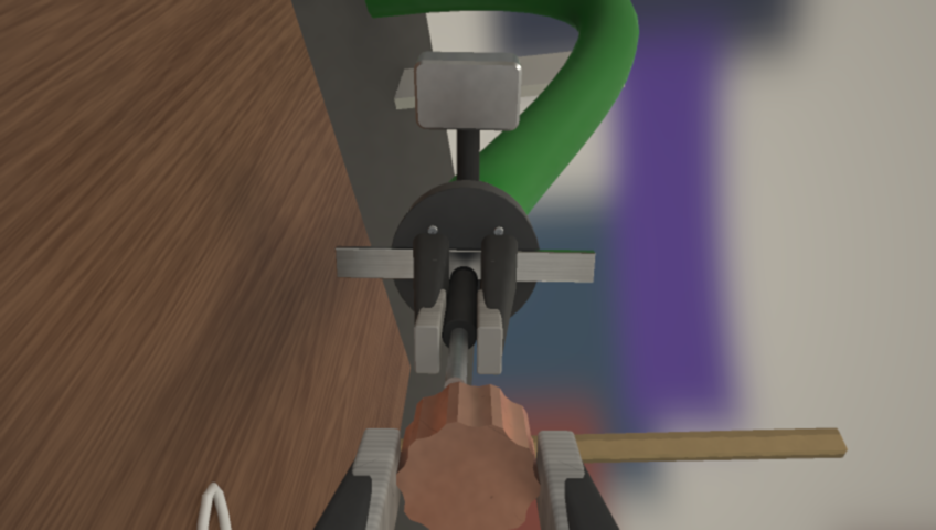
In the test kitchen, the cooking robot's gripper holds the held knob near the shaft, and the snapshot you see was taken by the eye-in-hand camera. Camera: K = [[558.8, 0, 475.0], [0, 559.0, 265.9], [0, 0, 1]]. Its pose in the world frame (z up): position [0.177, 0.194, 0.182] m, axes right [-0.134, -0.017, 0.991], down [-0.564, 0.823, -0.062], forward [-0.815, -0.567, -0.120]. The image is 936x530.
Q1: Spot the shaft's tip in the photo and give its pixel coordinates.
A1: (455,387)

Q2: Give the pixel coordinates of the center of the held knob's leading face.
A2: (469,438)

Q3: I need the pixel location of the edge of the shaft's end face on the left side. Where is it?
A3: (444,386)

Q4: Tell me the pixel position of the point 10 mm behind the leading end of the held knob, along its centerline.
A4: (468,463)

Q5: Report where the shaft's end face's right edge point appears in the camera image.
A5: (466,387)

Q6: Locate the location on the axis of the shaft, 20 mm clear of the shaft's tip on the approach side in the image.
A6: (452,424)

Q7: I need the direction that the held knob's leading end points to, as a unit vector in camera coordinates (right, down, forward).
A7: [0.00, -0.28, 0.96]

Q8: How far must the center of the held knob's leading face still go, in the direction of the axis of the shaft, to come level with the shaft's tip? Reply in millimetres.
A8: 25.8 mm

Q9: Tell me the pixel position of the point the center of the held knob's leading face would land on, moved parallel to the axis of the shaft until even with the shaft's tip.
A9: (470,387)

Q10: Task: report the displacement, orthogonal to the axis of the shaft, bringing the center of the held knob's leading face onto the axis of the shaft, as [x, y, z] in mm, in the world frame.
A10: [0.8, -0.1, -4.4]

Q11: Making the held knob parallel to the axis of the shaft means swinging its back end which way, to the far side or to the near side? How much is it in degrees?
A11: 0°

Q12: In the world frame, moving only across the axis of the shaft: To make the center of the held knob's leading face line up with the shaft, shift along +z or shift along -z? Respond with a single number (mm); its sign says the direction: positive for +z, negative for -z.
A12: -4.4

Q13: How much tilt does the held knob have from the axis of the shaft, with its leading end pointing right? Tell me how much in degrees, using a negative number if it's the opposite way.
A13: 0

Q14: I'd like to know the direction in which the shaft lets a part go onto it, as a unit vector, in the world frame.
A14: [-0.62, -0.78, -0.09]
